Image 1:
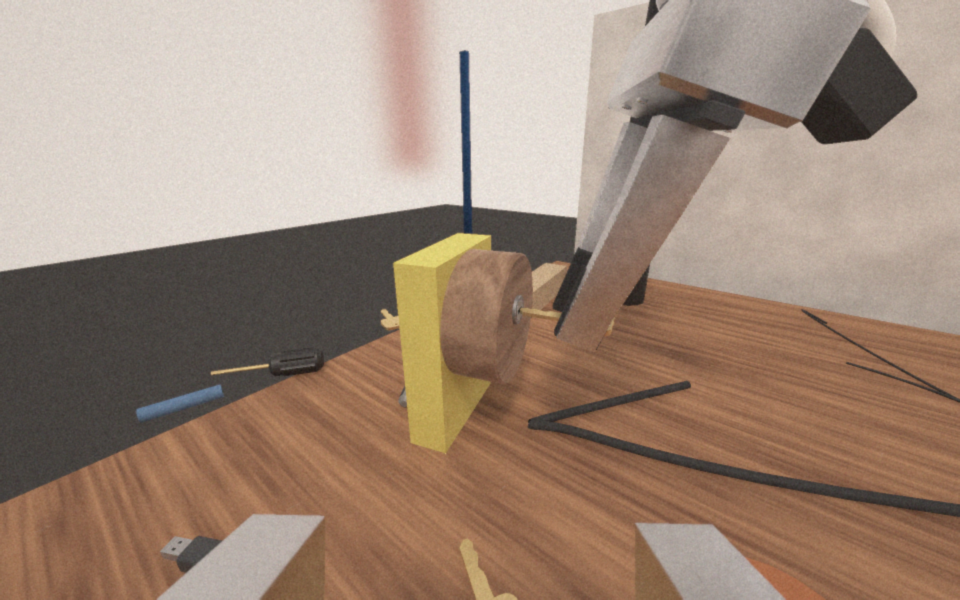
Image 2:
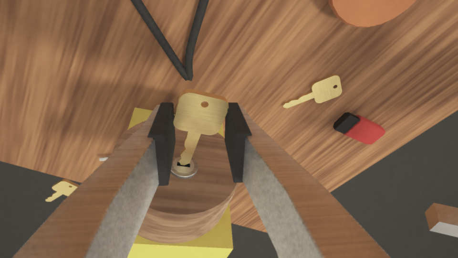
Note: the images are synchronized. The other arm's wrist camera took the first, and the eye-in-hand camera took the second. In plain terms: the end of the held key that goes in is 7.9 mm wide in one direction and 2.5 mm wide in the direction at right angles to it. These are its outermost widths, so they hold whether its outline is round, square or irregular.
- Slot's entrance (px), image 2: (183, 164)
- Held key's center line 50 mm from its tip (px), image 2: (203, 104)
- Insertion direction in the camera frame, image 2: [-0.29, 0.72, 0.63]
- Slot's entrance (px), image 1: (519, 310)

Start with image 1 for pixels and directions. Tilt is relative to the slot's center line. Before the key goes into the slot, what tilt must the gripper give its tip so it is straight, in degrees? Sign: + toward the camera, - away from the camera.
+3°

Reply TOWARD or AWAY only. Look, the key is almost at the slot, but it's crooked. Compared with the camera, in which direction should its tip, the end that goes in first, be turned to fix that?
TOWARD

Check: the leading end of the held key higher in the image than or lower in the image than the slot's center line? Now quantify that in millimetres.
Lower, 0.3 mm

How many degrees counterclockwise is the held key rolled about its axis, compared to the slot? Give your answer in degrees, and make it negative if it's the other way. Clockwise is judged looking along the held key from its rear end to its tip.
+1
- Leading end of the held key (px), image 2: (182, 163)
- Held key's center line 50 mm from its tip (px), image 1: (600, 323)
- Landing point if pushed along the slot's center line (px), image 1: (520, 310)

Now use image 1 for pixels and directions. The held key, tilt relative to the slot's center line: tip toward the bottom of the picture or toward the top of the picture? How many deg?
Up, 1 degree
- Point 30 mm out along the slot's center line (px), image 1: (567, 316)
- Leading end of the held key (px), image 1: (520, 310)
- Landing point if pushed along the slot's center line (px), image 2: (182, 163)
